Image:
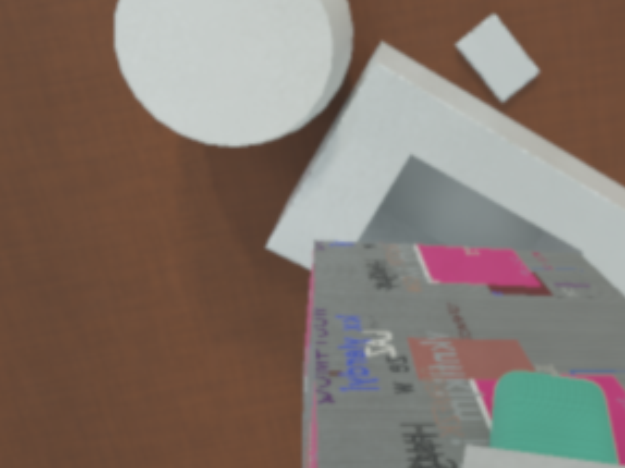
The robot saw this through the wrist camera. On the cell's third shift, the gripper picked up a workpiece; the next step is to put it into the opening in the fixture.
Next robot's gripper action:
Tilt the workpiece's tail end 7 deg left and 3 deg farther from the camera, pivoting on its tip. Twist it 24 deg clockwise, as seen from its tail end. Shift the workpiece 8.3 mm right and 16.3 mm farther from the camera. Then push it straight in.
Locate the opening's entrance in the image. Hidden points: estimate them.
(471, 248)
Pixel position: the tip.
(445, 306)
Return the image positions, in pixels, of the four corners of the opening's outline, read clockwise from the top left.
(410, 153), (584, 252), (527, 335), (354, 244)
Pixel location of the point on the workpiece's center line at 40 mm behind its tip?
(486, 401)
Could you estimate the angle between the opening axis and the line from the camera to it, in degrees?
22 deg
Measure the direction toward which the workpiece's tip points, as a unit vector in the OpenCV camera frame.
[-0.24, -0.22, 0.95]
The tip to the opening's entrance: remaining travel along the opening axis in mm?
69.4 mm
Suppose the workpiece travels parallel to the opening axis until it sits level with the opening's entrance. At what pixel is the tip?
(435, 200)
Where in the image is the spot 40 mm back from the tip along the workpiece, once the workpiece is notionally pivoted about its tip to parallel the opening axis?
(455, 418)
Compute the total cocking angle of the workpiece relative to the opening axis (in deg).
8 deg
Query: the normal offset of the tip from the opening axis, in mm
18.3 mm
